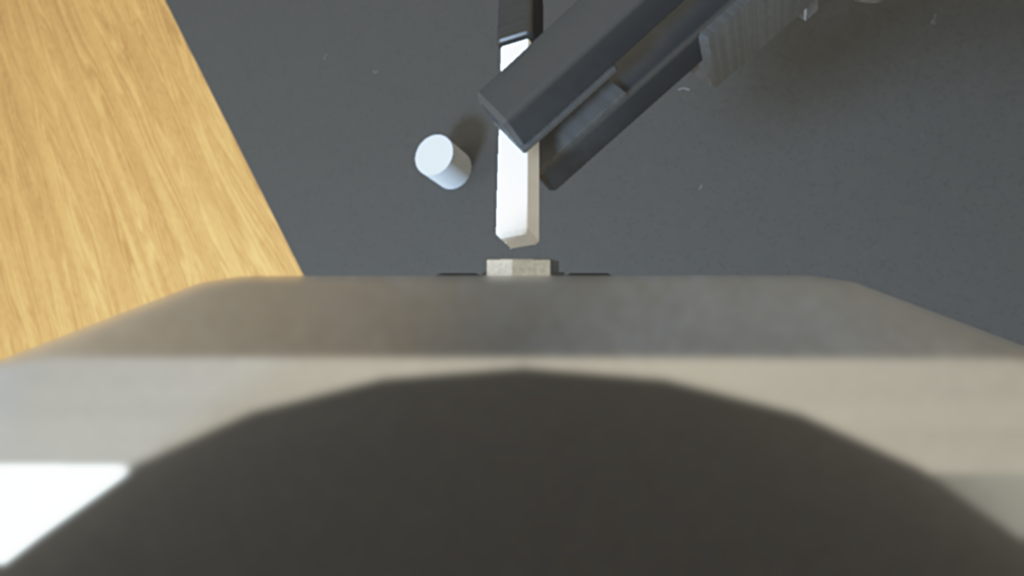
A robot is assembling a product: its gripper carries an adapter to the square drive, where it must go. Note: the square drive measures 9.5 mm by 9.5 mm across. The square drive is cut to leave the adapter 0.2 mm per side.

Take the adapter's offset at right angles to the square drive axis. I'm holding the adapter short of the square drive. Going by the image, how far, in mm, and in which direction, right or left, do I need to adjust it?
1.6 mm, left
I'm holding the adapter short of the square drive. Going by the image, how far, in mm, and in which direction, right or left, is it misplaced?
1.6 mm, right
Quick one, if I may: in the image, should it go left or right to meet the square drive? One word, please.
left
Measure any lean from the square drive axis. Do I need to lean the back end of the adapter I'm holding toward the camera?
Yes.
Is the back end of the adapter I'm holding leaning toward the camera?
No.
